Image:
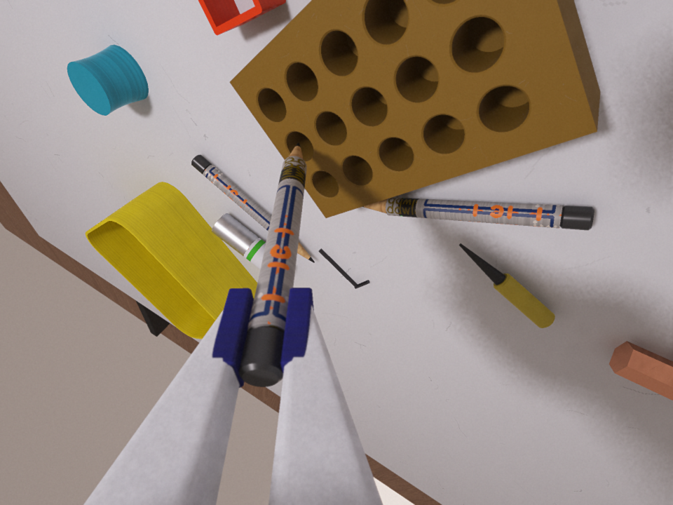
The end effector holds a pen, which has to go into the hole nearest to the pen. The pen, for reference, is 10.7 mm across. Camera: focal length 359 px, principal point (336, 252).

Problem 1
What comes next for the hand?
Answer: Tilt the pen's rear end 17 degrees up in the image and 23 degrees farther from the camera, pivoting on its leading end. Shift the pen 3.1 mm farther from the camera. Then guide it straight in.
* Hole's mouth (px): (299, 147)
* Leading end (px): (298, 143)
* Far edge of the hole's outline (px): (290, 154)
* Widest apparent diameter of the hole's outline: 34 px
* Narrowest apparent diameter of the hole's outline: 23 px
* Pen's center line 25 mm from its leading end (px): (294, 170)
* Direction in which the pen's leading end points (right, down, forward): [0.00, -0.69, 0.73]
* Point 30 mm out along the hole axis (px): (263, 179)
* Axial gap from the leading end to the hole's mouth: 1.8 mm
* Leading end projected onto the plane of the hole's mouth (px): (300, 141)
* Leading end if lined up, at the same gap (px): (297, 149)
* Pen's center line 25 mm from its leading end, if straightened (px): (268, 170)
